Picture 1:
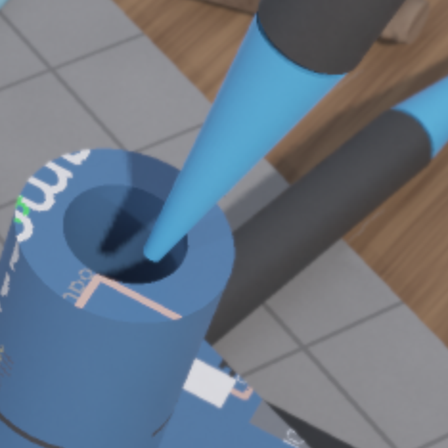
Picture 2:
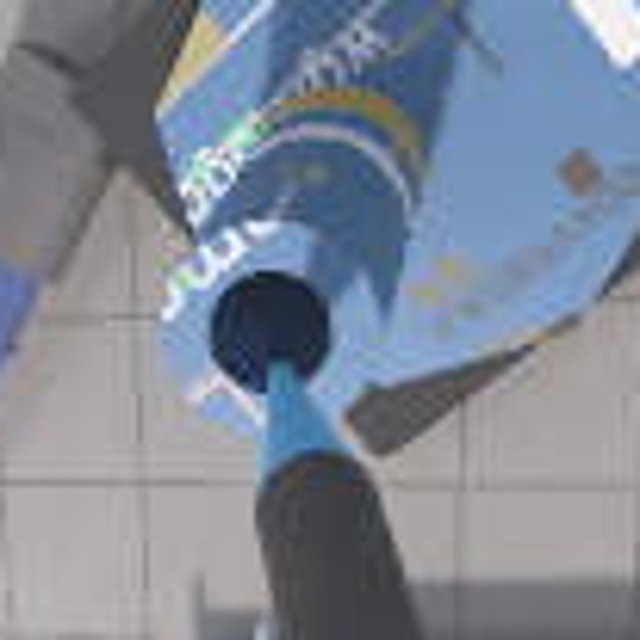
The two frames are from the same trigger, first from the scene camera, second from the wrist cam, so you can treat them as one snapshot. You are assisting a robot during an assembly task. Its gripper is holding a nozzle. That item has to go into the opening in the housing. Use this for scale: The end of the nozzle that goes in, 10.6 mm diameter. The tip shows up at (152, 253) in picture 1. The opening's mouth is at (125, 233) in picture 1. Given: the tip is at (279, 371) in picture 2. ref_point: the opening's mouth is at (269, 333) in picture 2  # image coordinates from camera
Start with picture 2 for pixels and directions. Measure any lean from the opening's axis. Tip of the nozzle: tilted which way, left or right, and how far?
13° to the left

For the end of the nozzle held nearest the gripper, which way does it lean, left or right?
right

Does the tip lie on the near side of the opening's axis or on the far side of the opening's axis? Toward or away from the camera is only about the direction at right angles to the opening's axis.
far side
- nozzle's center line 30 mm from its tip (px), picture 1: (289, 59)
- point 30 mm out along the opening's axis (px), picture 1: (196, 38)
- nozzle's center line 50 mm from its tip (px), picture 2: (338, 589)
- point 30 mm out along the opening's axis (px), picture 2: (223, 441)
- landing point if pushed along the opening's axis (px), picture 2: (280, 368)
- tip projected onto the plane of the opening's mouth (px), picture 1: (150, 258)
